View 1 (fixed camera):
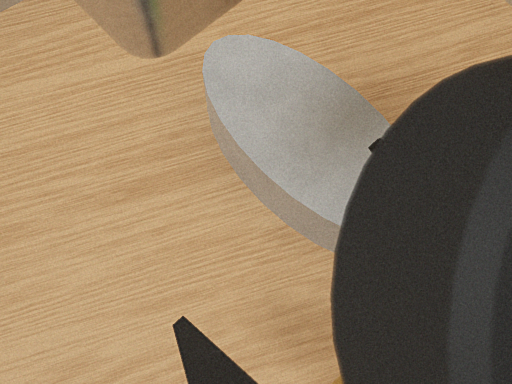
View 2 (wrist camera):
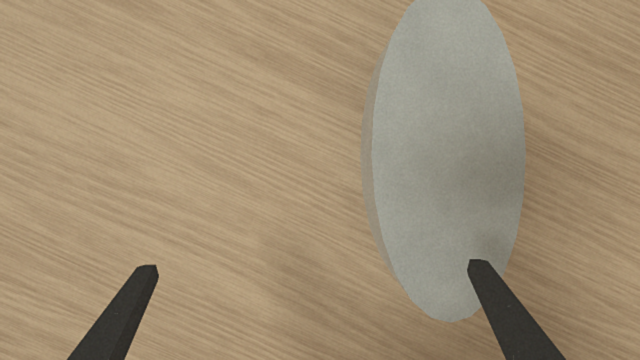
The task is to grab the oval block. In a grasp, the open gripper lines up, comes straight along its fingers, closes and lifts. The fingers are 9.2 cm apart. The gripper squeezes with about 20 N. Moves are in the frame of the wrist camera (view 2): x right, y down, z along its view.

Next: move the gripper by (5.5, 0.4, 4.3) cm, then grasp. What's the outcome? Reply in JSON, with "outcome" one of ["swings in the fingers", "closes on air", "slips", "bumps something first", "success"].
{"outcome": "slips"}
